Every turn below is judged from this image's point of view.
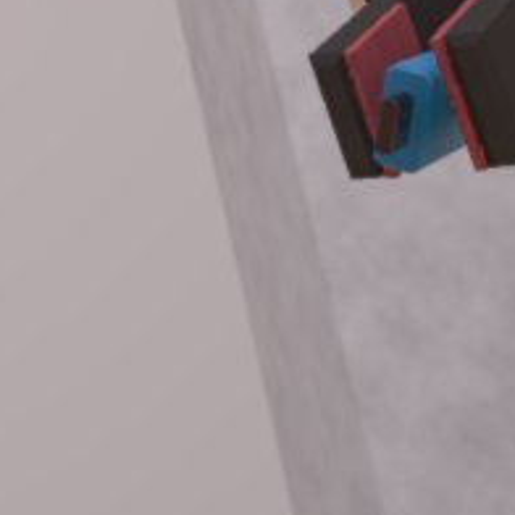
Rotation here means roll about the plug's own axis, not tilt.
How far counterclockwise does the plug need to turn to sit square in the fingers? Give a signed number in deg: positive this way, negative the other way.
+24
